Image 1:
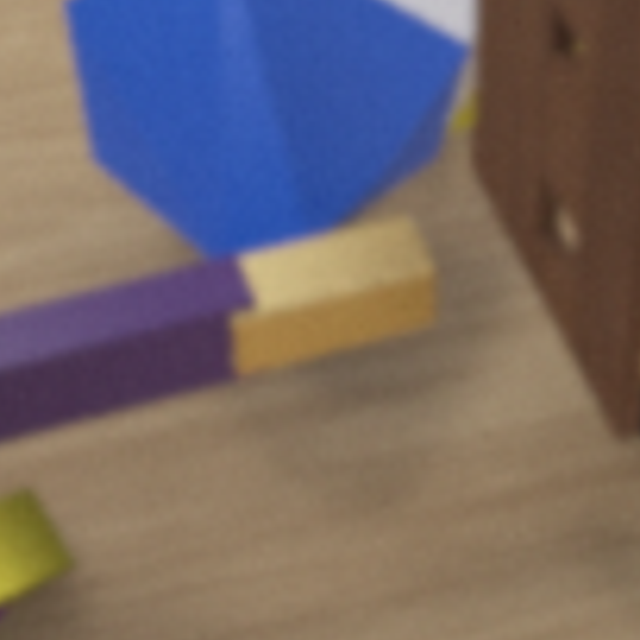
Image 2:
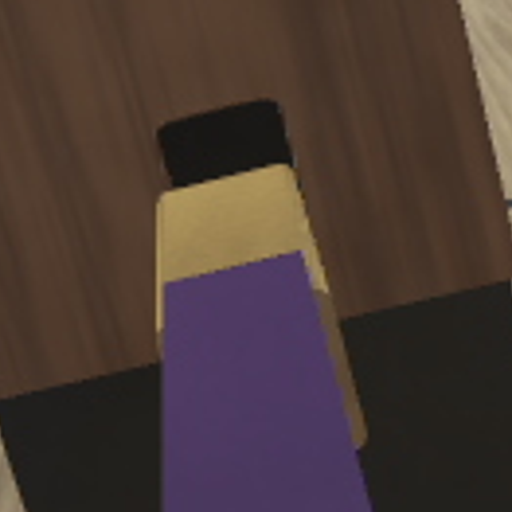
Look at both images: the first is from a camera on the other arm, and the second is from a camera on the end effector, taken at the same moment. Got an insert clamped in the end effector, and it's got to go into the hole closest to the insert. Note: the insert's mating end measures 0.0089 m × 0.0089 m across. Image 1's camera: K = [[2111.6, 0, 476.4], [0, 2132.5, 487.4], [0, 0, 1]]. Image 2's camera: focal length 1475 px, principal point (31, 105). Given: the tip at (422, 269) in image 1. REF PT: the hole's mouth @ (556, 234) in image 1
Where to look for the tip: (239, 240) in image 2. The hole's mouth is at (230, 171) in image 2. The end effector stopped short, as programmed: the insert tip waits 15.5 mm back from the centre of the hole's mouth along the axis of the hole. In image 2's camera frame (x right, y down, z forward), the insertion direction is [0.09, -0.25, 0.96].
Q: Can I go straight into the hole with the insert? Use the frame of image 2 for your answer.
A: Yes. It's lined up and straight, so guide it straight in.
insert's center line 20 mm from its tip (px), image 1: (243, 315)
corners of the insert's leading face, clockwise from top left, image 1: (408, 213), (435, 267), (435, 323), (409, 270)
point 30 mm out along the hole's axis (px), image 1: (293, 304)
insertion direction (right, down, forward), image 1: [0.94, -0.27, 0.22]
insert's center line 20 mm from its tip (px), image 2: (258, 370)
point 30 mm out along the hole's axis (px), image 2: (254, 330)
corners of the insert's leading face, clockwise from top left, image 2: (158, 195), (287, 163), (319, 284), (192, 315)
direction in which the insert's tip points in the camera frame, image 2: [0.09, -0.25, 0.97]
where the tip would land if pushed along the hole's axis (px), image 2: (228, 170)
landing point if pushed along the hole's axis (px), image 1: (556, 233)
